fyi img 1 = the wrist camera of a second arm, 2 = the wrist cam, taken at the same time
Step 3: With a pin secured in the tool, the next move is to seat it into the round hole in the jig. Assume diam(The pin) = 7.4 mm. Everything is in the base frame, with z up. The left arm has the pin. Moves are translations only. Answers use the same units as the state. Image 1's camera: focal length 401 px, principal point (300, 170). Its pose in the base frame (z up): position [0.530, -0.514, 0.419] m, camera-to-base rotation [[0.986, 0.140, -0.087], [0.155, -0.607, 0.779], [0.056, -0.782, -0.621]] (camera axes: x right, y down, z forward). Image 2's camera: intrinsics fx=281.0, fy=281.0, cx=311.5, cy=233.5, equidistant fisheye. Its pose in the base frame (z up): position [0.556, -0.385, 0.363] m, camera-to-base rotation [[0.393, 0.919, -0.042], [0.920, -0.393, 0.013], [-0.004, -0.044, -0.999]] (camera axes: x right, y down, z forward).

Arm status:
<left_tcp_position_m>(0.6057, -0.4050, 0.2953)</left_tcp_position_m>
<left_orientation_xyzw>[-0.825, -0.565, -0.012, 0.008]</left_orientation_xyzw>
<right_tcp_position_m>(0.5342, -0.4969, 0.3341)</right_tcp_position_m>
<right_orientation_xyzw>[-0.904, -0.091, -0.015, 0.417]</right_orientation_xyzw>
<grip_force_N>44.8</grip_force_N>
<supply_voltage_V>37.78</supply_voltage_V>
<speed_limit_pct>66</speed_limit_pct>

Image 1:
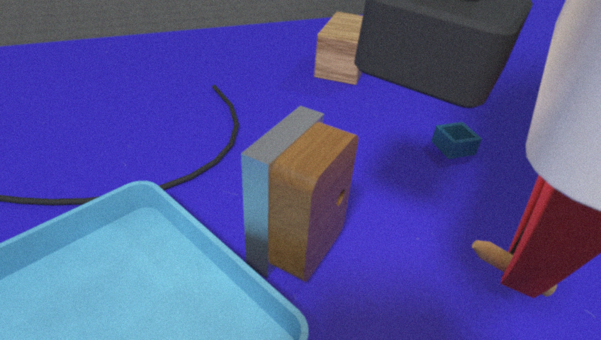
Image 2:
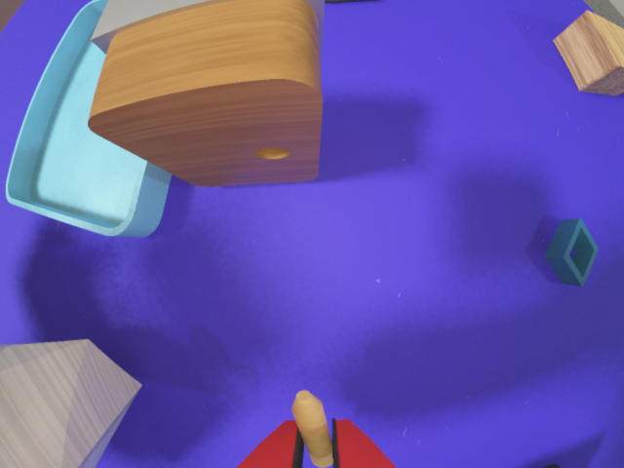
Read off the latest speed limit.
66%
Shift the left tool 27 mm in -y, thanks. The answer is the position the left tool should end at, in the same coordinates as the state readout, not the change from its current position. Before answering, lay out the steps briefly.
Now at (0.6057, -0.4050, 0.2953)
Move by (0.0000, -0.0270, 0.0000)
x: 0.6057 + 0.0000 = 0.6057
y: -0.4050 - 0.0270 = -0.4320
z: 0.2953 + 0.0000 = 0.2953
So: (0.6057, -0.4320, 0.2953)
